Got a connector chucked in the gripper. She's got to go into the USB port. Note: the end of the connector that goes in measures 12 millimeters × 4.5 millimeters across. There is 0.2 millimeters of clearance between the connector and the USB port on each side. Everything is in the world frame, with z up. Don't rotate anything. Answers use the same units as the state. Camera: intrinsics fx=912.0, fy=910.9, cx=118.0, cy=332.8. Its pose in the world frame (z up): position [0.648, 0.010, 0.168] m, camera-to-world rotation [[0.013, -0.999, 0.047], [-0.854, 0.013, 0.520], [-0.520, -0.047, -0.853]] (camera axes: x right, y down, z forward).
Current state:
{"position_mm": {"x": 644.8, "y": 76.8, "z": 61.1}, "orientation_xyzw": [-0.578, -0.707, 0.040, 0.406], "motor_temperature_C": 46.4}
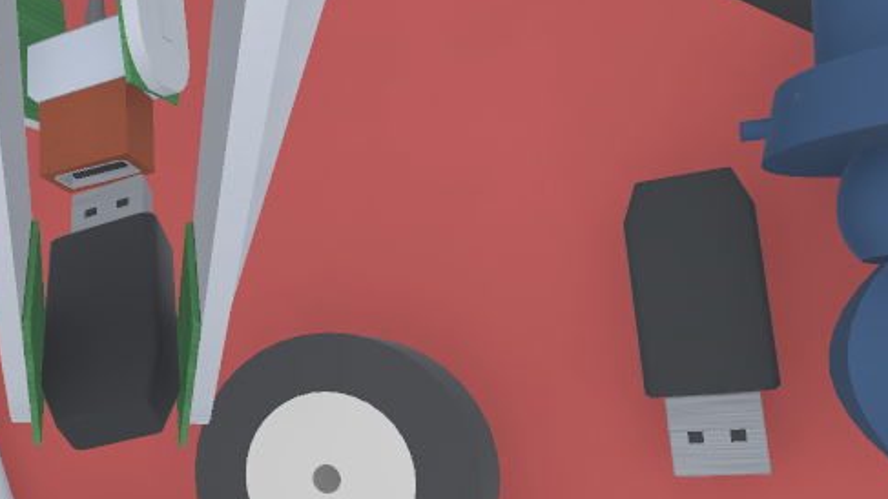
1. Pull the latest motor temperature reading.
46.4 C
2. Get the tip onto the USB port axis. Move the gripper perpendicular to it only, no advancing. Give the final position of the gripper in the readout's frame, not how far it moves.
{"x": 644.5, "y": 79.7, "z": 61.1}
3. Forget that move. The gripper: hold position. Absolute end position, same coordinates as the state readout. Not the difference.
{"x": 644.8, "y": 76.8, "z": 61.1}
